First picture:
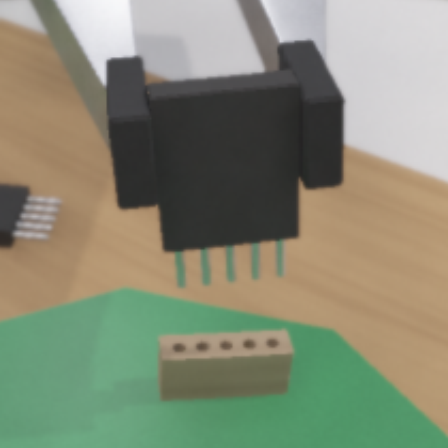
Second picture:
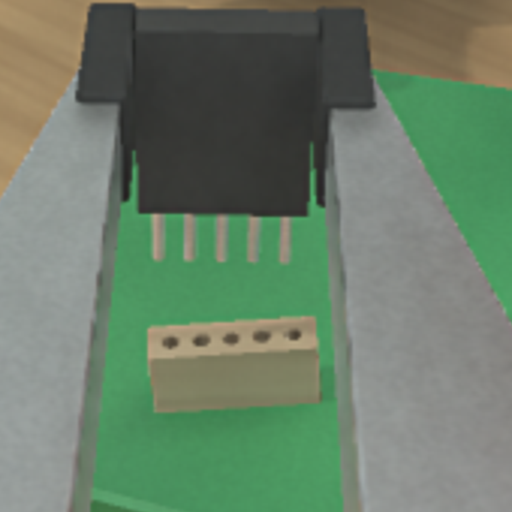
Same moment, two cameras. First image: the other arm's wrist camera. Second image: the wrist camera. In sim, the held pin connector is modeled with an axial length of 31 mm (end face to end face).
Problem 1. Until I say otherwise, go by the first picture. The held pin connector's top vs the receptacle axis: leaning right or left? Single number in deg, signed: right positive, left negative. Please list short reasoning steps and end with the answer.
Lower end at [231, 279]
30 mm back along its center line: [222, 89]
If it were straight, that would be at [248, 86]
The difference has a component of 25.1 px left
At about 8.04 px/mm, that's 25.1 / 8.04 = 3.1 mm
Its top leans asin(3.1 / 30) = 6° that way, so its lower end points right
Answer: -6

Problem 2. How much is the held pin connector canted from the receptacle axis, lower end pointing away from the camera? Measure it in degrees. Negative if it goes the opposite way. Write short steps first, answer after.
If it were straight, the held pin connector would be seen about 53° from end-on
It's seen about 51° from end-on
Its top leans 53 - 51 = 2° toward the camera, so its lower end points away from the camera
Answer: 2

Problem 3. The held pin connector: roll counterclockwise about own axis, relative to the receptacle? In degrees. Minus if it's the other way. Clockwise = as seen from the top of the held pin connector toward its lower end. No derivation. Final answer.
-1
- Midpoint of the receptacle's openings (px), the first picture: [226, 344]
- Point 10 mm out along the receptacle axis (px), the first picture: [230, 291]
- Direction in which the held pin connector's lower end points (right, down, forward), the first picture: [0.05, 0.89, 0.45]
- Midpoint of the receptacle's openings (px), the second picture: [231, 337]
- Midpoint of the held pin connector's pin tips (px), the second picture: [221, 258]
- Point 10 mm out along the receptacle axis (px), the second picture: [223, 270]
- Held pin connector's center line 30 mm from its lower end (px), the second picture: [226, 26]
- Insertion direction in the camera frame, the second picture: [0.12, 0.84, 0.52]
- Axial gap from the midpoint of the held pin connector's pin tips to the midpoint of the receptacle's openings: 11.9 mm
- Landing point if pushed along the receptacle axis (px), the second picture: [231, 338]
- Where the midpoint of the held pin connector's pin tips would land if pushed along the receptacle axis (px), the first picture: [225, 343]
